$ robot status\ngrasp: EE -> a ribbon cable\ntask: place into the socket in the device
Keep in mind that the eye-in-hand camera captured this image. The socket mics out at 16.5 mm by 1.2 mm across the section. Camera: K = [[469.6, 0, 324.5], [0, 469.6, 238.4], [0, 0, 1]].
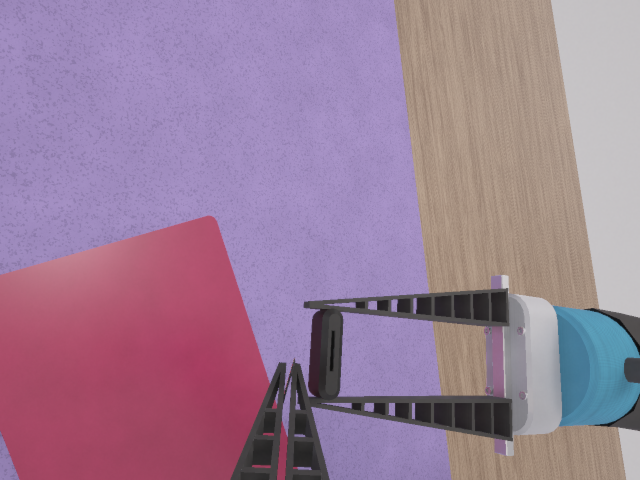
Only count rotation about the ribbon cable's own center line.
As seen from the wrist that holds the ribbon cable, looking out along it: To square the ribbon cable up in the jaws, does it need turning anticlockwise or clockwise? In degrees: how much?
anticlockwise, 12 degrees

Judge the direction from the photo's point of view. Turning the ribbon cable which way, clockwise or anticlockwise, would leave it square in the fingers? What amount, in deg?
anticlockwise, 12 degrees

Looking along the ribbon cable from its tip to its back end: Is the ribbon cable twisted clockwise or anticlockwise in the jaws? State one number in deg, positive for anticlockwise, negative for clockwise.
12

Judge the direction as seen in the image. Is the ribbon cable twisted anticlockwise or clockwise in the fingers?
clockwise
